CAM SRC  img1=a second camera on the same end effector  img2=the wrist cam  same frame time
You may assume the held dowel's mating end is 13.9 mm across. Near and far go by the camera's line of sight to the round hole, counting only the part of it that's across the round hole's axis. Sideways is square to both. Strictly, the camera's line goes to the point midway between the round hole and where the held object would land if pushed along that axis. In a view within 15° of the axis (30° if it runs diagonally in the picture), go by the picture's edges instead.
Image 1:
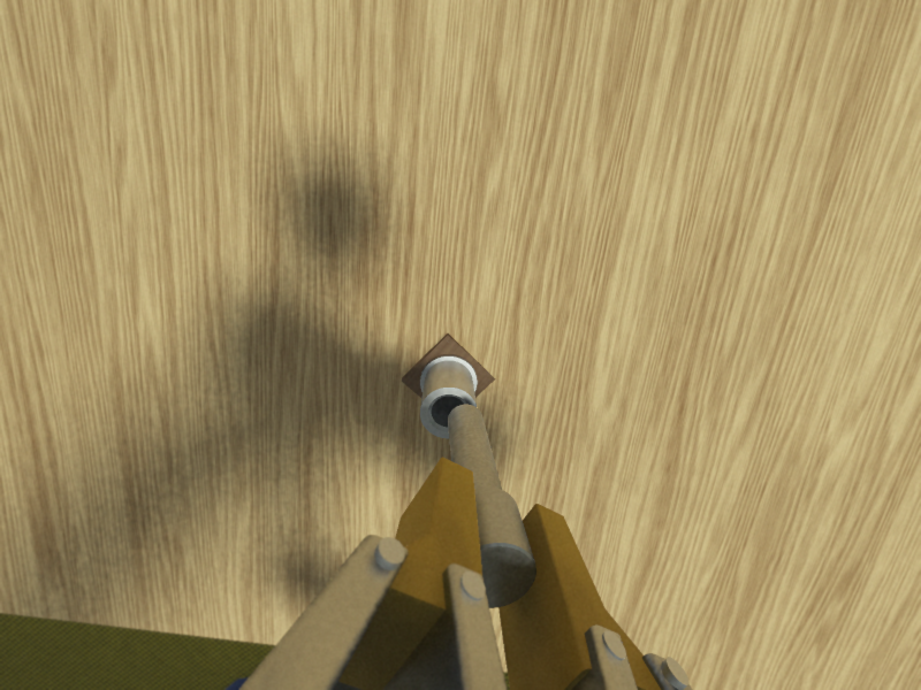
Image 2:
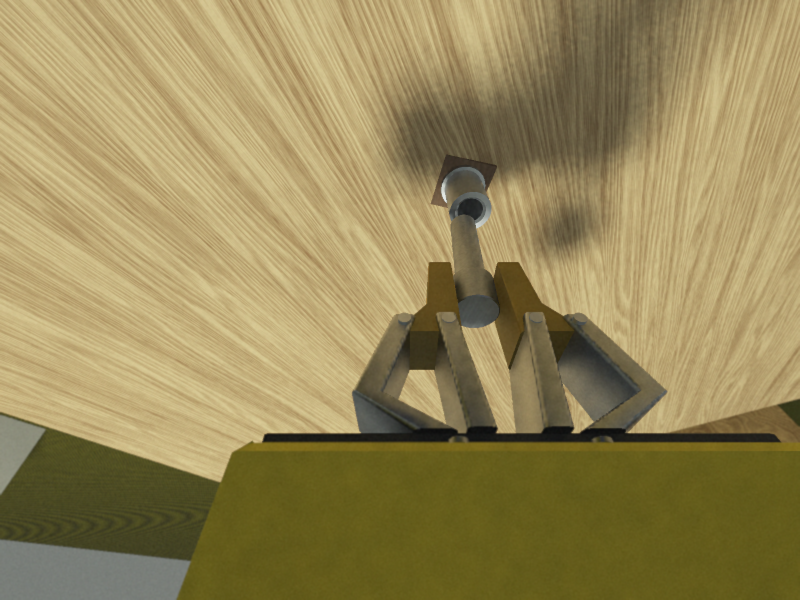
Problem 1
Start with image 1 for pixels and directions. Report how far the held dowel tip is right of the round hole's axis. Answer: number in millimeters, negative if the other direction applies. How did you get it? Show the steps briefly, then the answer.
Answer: Leading end at (465, 420), round hole at (448, 413)
Gap along the axis ≈ 7.9 mm
Pushed straight in, it lands at (464, 410)
Its miss has a component of 15.7 px right
Scale that way ≈ 2.42 px/mm
Offset = 15.7 / 2.42 = 6.5 mm
Final answer: 6.5

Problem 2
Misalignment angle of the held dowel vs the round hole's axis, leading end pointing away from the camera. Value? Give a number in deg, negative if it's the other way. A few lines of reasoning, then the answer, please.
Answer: Leading end at (465, 420)
50 mm back along its center line: (482, 516)
If it were straight, that would be at (473, 514)
The difference has a component of 2.8 px away from the camera
At about 3.0 px/mm, that's 2.8 / 3.0 = 0.9 mm
Its back end leans asin(0.9 / 50) = 1° that way, so its leading end points towards the camera
Final answer: -1

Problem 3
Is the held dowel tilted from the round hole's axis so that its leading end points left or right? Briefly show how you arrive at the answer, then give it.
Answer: Leading end at (465, 420)
50 mm back along its center line: (482, 516)
If it were straight, that would be at (473, 514)
The difference has a component of 9.6 px right
At about 3.71 px/mm, that's 9.6 / 3.71 = 2.6 mm
Its back end leans asin(2.6 / 50) = 3° that way, so its leading end points left
Final answer: left
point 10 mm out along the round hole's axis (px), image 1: (448, 426)
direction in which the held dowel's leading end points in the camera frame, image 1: [-0.09, -0.32, 0.94]
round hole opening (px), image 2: (470, 211)
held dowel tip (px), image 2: (462, 225)
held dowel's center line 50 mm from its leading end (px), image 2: (471, 283)
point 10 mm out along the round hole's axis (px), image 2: (473, 220)
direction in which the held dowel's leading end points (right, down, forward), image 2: [0.05, -0.68, 0.73]
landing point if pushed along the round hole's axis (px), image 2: (461, 218)

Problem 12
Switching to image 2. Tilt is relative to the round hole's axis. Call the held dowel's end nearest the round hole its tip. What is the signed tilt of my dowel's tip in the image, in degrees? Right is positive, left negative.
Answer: 3°

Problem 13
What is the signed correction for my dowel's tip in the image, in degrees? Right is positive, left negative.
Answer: -3°

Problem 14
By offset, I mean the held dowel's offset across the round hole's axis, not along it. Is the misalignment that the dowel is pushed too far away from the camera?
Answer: Yes
